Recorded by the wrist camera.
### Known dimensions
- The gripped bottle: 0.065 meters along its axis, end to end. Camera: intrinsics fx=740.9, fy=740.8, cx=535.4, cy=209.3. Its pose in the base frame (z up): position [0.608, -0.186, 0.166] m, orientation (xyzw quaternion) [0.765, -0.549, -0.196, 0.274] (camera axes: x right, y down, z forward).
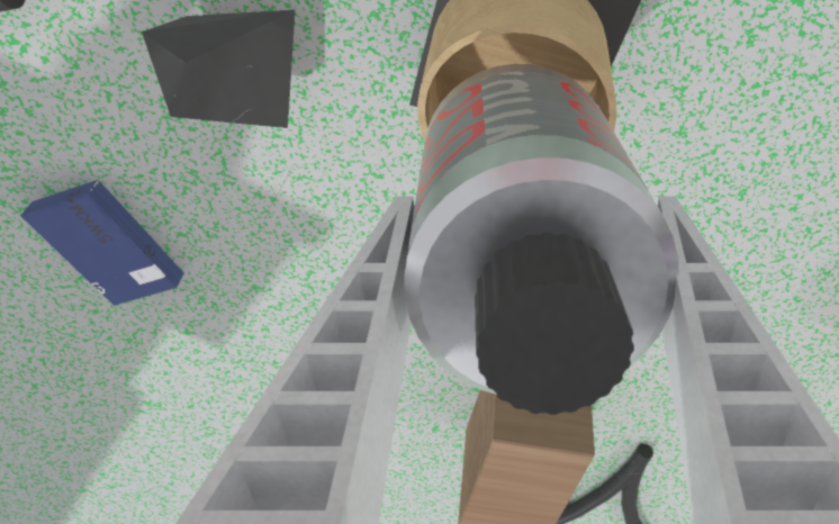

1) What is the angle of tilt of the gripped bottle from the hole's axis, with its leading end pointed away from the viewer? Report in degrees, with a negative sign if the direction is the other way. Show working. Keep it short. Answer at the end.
If it were straight, the gripped bottle would be seen about 35° from end-on
It's seen about 20° from end-on
Its rear end leans 35 - 20 = 15° toward the viewer, so its leading end points away from the viewer
Final answer: 15
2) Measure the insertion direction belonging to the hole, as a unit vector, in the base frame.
[0.00, 0.00, -1.00]
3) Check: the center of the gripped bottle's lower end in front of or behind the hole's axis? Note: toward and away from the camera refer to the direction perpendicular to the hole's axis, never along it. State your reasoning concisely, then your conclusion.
Leading end at x=517, y=153, hole at x=517, y=117
Gap along the axis ≈ 8.8 mm
Pushed straight in, it lands at x=518, y=127
Its miss has a component of 10.0 px away from the viewer
Scale that way ≈ 4.28 px/mm
Offset = 10.0 / 4.28 = 2.3 mm
Final answer: behind
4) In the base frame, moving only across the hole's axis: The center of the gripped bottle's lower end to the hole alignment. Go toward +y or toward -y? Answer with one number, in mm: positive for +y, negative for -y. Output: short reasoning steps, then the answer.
Move to the right ≈ -0.3 mm, along [0.28, -0.96, 0.00]
Move away from the viewer ≈ -2.3 mm, along [-0.96, -0.28, 0.00]
y: -0.3 × -0.96 + -2.3 × -0.28 = 0.9 mm
Final answer: 0.9
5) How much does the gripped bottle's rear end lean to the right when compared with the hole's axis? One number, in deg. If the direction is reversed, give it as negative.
4
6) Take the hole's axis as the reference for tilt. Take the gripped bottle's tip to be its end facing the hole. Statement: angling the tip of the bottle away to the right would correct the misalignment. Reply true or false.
true
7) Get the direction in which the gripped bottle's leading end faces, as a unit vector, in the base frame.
[-0.28, 0.00, -0.96]
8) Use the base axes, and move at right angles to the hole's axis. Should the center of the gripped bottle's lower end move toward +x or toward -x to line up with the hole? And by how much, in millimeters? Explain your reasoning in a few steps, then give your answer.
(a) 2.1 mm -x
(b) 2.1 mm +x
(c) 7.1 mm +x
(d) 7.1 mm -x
Move to the right ≈ -0.3 mm, along [0.28, -0.96, 0.00]
Move away from the viewer ≈ -2.3 mm, along [-0.96, -0.28, 0.00]
x: -0.3 × 0.28 + -2.3 × -0.96 = 2.1 mm
Final answer: b
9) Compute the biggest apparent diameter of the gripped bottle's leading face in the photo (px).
164 px
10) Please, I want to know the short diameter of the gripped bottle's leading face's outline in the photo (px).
153 px
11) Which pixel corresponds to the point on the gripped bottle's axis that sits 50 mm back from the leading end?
x=543, y=284
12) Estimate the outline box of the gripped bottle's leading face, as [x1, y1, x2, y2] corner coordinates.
[435, 72, 598, 226]
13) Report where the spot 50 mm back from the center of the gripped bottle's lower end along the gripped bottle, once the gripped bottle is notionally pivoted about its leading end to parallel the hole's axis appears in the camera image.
x=510, y=362
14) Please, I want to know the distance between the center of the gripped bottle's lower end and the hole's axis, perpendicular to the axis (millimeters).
2.4 mm
